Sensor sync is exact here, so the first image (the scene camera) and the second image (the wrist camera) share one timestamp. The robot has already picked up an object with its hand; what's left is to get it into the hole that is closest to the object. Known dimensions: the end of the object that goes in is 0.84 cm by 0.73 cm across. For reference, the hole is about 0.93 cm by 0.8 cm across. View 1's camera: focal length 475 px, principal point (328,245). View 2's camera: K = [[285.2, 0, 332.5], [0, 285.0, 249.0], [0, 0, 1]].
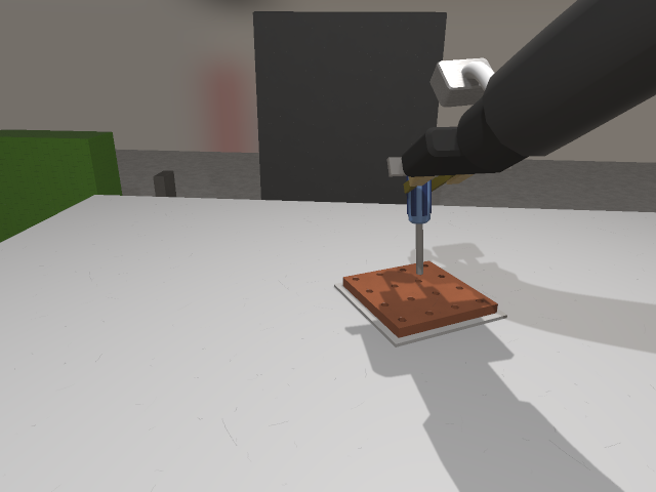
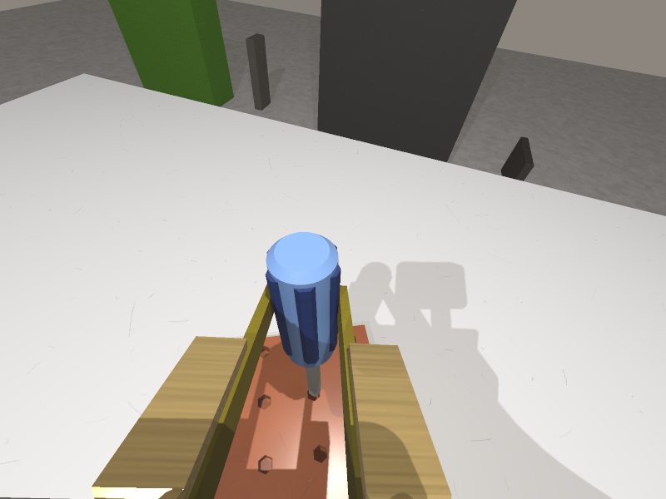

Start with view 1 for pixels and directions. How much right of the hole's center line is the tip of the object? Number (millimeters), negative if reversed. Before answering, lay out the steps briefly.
Bottom at (419,273), hole at (418,280)
Gap along the axis ≈ 9.1 mm
Pushed straight in, it lands at (419,280)
Its miss has a component of 0.6 px right
Scale that way ≈ 0.86 px/mm
Offset = 0.6 / 0.86 = 0.7 mm
So: 0.7

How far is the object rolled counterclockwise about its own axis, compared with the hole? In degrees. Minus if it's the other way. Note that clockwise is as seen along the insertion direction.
-11

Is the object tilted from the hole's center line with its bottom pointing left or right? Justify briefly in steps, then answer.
Bottom at (419,273)
50 mm back along its center line: (419,233)
If it were straight, that would be at (423,234)
The difference has a component of 4.1 px left
At about 0.89 px/mm, that's 4.1 / 0.89 = 4.6 mm
Its rear end leans asin(4.6 / 50) = 5° that way, so its bottom points right
So: Right

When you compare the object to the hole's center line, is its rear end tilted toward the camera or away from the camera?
Away
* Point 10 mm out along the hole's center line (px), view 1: (419,273)
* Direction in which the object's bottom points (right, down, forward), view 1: [0.07, 0.95, 0.31]
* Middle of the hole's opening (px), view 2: (313,393)
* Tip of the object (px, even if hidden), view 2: (314,390)
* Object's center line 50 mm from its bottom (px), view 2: (311,357)
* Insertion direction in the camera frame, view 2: [-0.07, 0.64, 0.77]
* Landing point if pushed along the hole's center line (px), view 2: (314,393)
